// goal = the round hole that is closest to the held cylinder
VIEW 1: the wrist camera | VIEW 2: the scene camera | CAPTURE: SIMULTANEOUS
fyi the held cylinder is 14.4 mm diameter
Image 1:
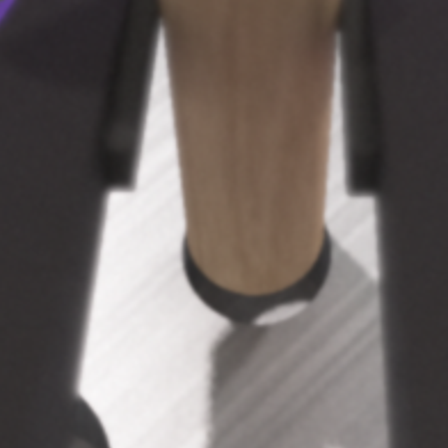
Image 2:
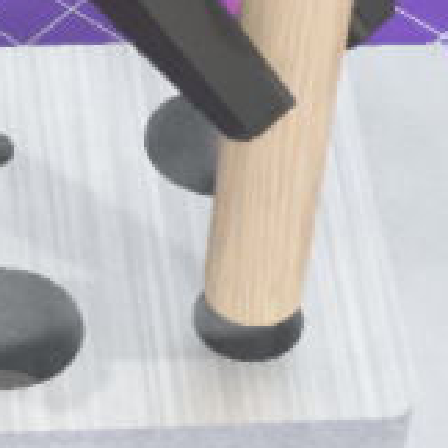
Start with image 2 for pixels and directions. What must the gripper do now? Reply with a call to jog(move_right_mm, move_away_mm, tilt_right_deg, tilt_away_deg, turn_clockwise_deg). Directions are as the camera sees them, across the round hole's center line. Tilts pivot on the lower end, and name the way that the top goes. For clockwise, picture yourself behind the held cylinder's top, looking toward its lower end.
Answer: jog(-0.1, -0.1, 0, 0, 0)
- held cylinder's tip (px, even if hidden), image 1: [254, 230]
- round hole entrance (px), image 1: [256, 250]
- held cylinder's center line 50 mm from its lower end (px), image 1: [250, 5]
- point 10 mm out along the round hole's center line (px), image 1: [256, 216]
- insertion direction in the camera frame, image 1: [0.00, 0.52, 0.85]
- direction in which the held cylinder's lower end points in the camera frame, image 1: [0.00, 0.52, 0.85]
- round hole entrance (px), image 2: [247, 318]
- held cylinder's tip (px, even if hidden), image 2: [252, 290]
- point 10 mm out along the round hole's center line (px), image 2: [254, 272]
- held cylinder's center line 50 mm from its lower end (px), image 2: [290, 36]
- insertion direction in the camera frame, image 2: [-0.02, 0.65, 0.76]
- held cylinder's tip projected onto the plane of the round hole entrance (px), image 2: [248, 318]
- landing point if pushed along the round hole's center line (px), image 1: [255, 250]
